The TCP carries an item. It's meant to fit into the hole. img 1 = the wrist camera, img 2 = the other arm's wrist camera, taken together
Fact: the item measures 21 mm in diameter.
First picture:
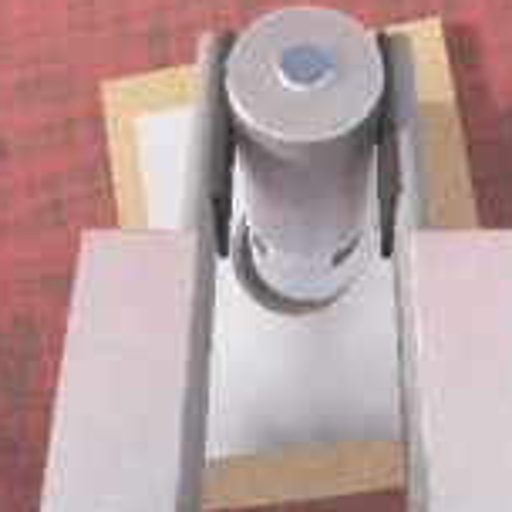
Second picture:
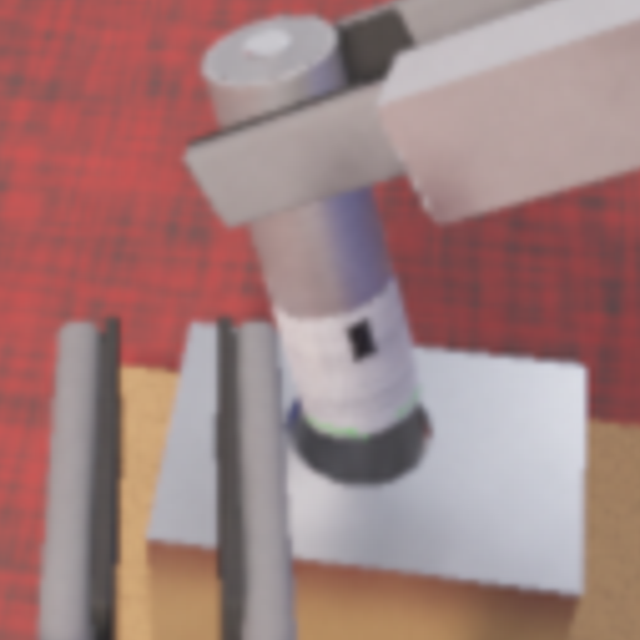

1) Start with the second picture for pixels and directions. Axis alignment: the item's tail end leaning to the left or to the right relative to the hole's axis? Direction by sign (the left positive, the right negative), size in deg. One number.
+17

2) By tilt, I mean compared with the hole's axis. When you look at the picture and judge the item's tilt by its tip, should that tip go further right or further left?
The tip should go further left.

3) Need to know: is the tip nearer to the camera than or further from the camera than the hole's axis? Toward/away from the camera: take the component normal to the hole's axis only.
Further

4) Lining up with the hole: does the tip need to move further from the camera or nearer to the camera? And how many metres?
0.003 m nearer

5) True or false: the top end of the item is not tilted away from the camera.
False

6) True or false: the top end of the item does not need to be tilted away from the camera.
True
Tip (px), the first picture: x=306, y=249
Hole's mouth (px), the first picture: x=294, y=251
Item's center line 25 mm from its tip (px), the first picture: x=306, y=199
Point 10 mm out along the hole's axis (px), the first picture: x=286, y=250
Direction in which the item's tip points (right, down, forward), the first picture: [0.00, 0.50, 0.86]
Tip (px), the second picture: x=363, y=398
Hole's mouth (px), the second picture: x=358, y=428
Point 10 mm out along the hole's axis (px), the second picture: x=362, y=392
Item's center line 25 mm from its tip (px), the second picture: x=332, y=284
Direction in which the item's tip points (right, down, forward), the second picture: [0.27, 0.77, 0.57]
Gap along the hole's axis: 0.005 m
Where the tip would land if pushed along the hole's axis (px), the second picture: x=361, y=415
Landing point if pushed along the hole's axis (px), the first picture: x=309, y=249

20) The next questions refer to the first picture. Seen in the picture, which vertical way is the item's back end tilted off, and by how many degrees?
Up, 18°

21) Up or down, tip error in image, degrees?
Down 18°
